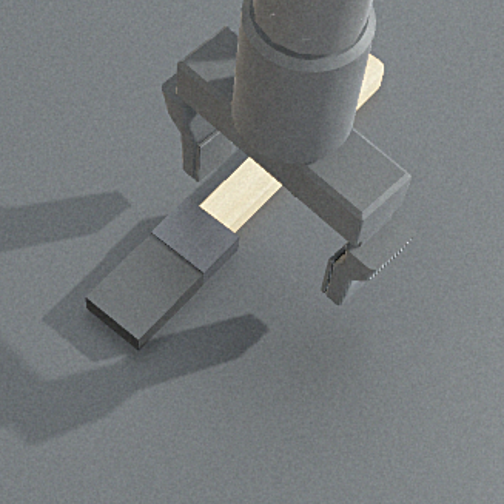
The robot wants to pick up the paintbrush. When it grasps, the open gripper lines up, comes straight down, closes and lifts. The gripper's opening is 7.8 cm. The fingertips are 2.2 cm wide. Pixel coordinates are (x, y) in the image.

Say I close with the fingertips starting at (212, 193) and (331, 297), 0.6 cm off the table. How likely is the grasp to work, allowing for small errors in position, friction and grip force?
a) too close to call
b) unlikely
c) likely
a
